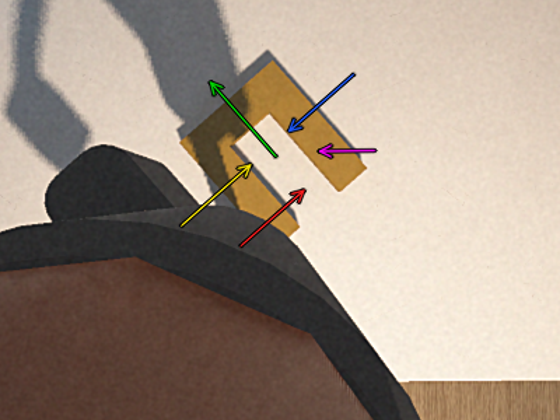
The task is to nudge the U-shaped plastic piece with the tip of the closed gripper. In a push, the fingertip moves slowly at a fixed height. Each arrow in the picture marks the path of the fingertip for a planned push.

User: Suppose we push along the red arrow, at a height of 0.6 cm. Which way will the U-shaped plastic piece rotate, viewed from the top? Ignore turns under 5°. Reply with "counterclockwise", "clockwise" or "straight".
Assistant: counterclockwise
